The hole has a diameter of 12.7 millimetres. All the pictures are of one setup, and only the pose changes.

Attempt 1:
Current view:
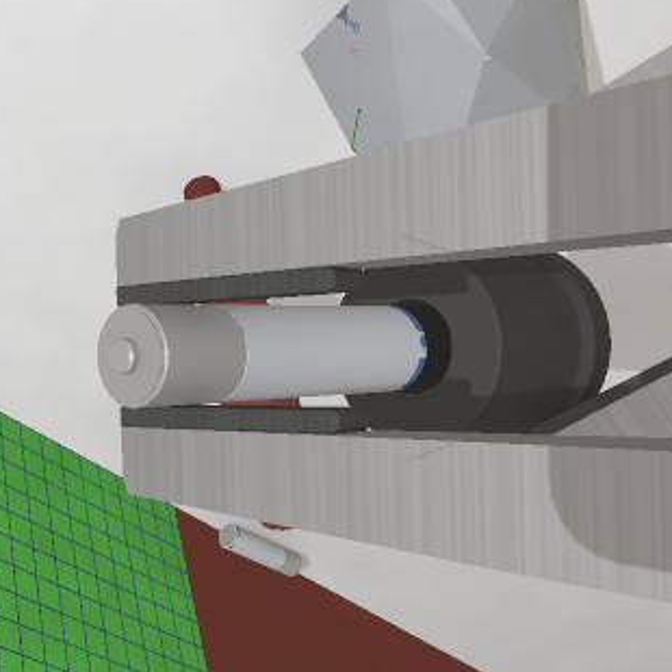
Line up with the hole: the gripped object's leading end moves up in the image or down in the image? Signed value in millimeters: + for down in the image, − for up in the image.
-0.2
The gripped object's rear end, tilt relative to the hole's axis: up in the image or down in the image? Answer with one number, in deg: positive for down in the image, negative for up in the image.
0
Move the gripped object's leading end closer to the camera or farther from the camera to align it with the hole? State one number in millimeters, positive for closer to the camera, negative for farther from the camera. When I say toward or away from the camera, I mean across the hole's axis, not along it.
-4.6
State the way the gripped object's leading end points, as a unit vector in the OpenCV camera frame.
[0.77, -0.02, 0.63]

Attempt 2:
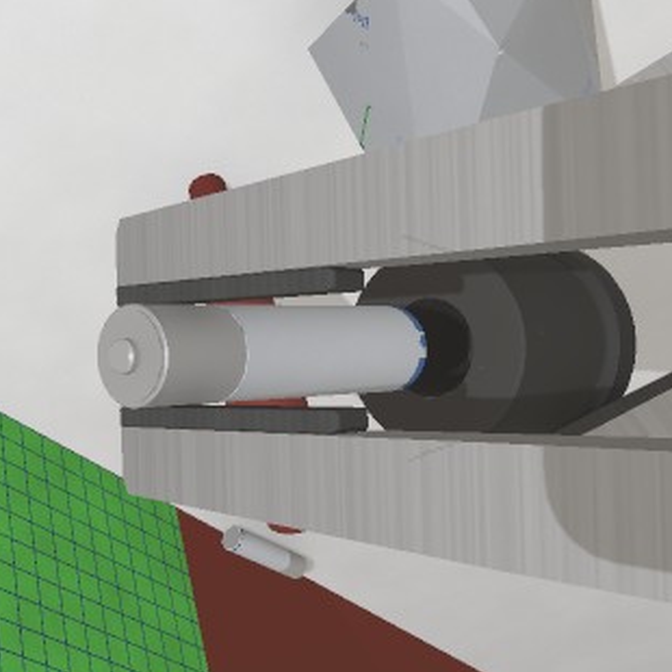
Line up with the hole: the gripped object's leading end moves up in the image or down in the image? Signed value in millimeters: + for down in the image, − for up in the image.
0.0
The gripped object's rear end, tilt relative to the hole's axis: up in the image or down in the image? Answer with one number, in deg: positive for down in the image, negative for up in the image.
0
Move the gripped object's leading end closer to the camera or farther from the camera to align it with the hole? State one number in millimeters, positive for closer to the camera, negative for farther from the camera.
0.0
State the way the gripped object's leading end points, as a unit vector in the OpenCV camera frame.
[0.77, -0.02, 0.63]

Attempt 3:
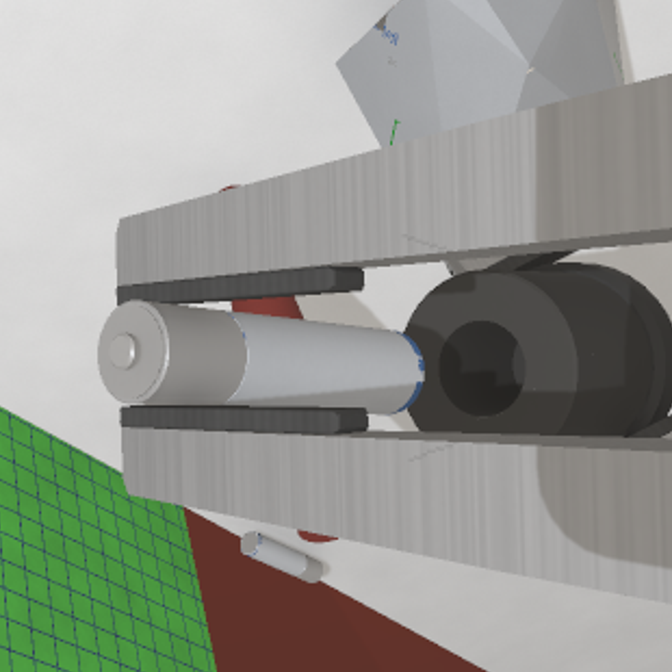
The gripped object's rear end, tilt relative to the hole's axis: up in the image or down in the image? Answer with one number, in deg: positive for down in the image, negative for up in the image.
-4
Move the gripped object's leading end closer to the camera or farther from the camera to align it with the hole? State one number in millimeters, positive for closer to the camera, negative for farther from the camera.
+2.1
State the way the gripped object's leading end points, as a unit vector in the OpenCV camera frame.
[0.77, 0.06, 0.64]

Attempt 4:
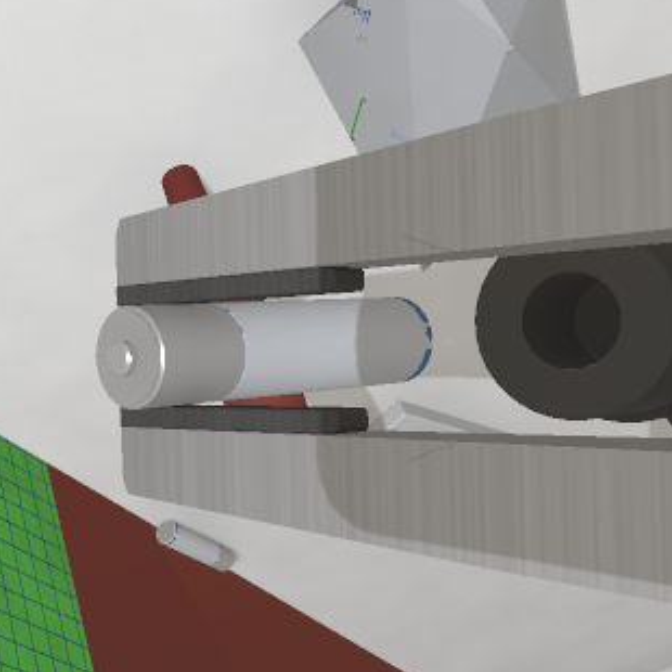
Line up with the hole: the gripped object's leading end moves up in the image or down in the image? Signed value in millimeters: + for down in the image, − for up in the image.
-2.3
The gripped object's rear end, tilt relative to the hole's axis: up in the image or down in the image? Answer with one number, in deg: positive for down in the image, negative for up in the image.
+2
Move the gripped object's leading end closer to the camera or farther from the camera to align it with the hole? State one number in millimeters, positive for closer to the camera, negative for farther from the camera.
+12.0
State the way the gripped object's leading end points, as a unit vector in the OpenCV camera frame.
[0.79, -0.05, 0.61]

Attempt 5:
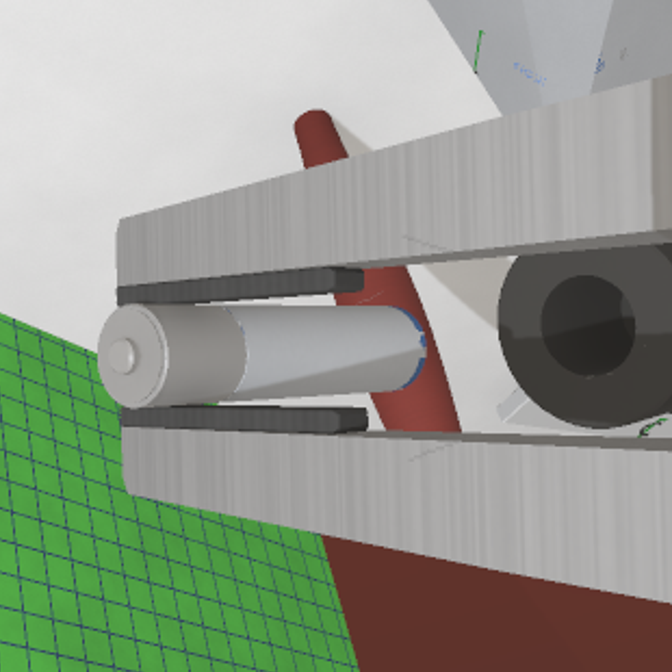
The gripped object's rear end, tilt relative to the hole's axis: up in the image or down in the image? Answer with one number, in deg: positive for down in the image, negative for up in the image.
-5
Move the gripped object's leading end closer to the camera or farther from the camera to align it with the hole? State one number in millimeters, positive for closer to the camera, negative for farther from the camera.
+13.2
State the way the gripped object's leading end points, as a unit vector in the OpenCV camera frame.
[0.77, -0.02, 0.63]
